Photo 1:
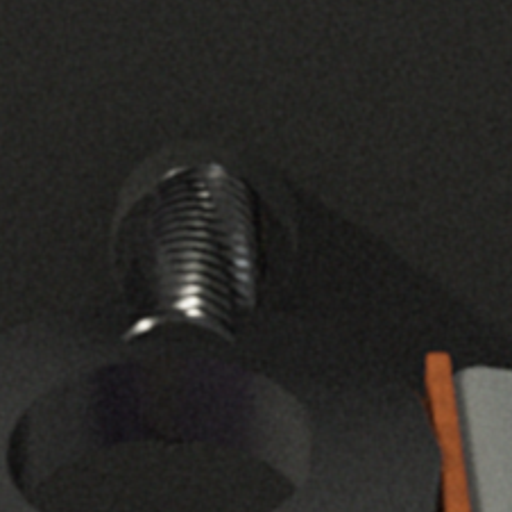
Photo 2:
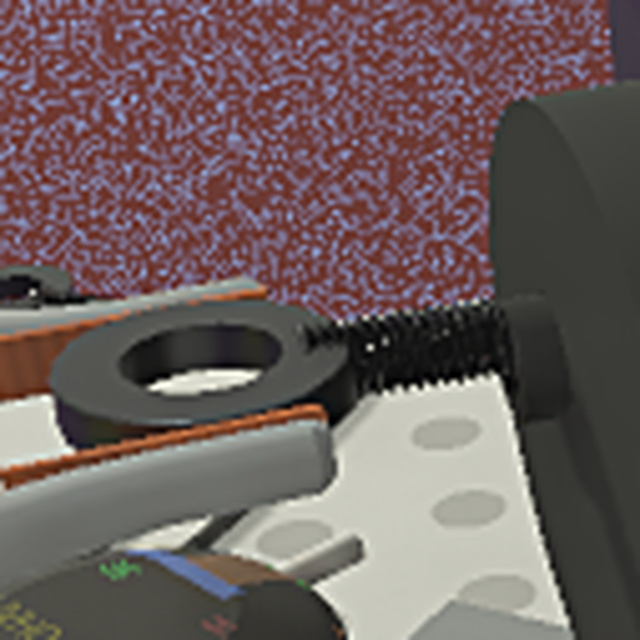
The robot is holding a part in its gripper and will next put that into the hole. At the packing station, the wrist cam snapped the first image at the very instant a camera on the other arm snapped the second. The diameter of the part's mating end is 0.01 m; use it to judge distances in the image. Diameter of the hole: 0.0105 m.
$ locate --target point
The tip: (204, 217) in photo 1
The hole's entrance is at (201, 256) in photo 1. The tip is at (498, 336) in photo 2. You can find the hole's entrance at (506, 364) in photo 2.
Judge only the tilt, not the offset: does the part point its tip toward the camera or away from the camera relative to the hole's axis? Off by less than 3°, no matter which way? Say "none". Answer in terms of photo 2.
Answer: none
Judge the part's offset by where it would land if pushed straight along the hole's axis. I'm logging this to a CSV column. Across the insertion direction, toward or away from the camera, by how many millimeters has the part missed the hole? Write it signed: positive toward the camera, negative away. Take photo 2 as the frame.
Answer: 1.9
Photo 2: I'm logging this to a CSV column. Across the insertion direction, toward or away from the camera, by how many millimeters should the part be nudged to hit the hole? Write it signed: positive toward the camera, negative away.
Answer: -1.9
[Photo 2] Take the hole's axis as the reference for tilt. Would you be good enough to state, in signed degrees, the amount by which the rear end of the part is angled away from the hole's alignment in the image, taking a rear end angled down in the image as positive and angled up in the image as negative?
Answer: -3°
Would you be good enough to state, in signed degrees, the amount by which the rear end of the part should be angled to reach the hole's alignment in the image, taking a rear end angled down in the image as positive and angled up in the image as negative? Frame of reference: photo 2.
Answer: +3°
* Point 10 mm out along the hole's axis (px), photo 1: (193, 328)
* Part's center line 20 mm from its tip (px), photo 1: (182, 356)
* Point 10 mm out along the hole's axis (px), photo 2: (424, 381)
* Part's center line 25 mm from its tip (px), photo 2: (285, 368)
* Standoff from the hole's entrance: 0.6 mm
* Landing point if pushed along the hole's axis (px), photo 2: (503, 335)
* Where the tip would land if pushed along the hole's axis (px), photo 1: (204, 213)
